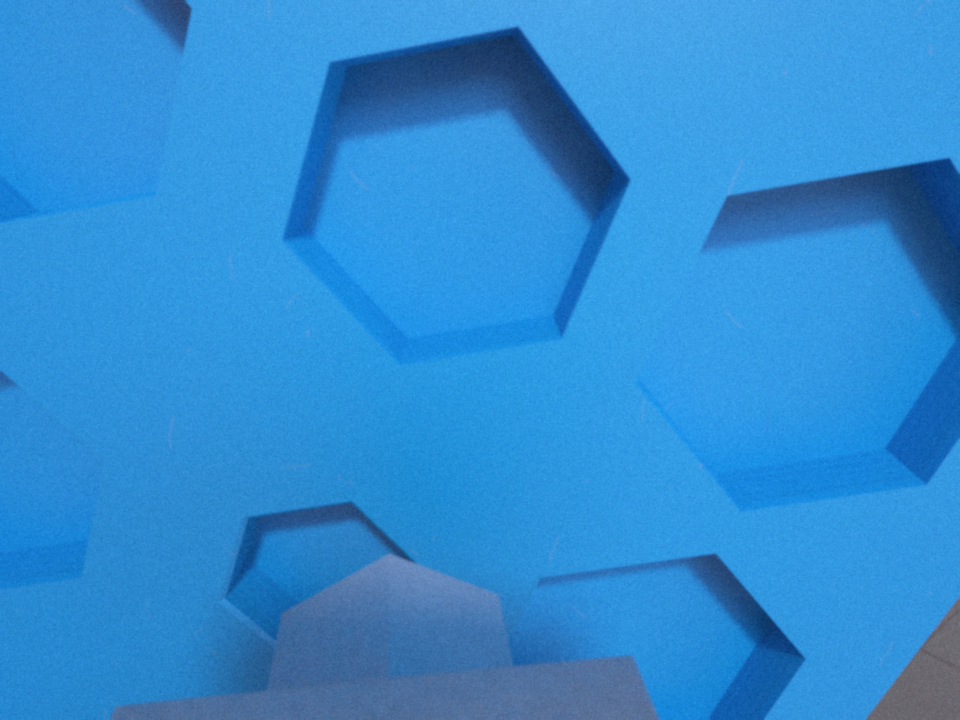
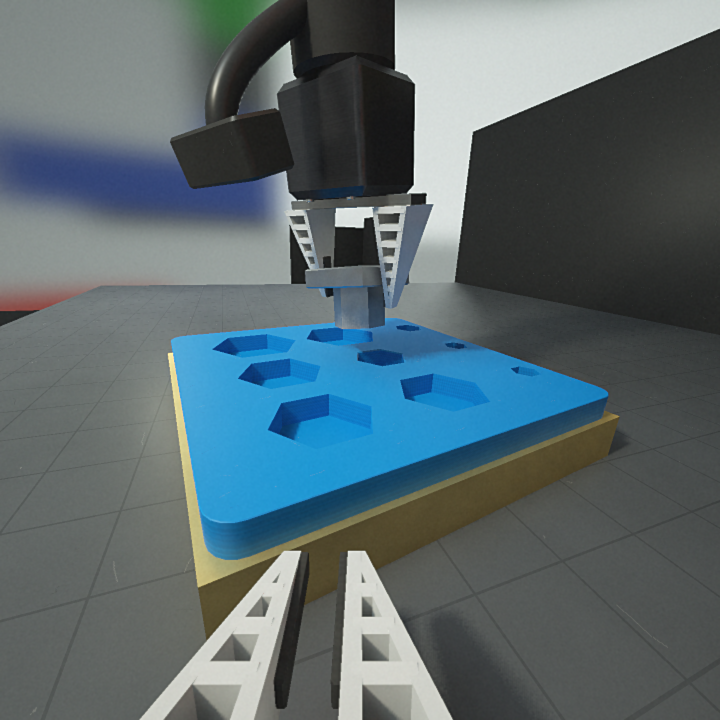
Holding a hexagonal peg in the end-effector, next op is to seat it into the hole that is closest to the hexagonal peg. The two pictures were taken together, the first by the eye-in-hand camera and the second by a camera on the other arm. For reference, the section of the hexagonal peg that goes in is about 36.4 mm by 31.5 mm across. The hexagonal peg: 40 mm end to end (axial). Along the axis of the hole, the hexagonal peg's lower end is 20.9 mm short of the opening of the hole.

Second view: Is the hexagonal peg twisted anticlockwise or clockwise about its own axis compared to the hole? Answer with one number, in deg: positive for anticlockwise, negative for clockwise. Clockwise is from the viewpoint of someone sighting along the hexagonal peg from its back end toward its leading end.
20
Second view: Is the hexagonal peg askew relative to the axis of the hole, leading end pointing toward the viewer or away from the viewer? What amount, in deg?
6 degrees toward
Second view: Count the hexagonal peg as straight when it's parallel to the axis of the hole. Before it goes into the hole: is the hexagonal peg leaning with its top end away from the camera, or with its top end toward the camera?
away
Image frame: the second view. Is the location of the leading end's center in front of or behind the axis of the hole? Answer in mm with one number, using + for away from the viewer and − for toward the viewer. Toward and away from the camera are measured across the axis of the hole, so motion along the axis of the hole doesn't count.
6
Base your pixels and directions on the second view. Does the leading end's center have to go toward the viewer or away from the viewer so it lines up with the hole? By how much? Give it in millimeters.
6 mm toward
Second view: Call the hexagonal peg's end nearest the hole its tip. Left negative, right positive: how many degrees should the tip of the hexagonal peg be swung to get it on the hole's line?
-4°
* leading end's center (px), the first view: (395, 650)
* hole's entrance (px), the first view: (321, 587)
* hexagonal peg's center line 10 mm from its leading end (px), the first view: (395, 706)
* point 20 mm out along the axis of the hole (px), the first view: (293, 673)
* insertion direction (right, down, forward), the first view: [0.00, -0.36, 0.93]
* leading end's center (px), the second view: (359, 325)
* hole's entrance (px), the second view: (380, 356)
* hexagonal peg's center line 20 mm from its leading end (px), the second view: (358, 297)
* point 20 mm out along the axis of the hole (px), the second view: (382, 329)
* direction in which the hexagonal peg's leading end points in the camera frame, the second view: [0.04, 0.97, 0.22]
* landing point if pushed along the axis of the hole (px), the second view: (358, 353)
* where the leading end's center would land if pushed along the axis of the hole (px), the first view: (408, 562)
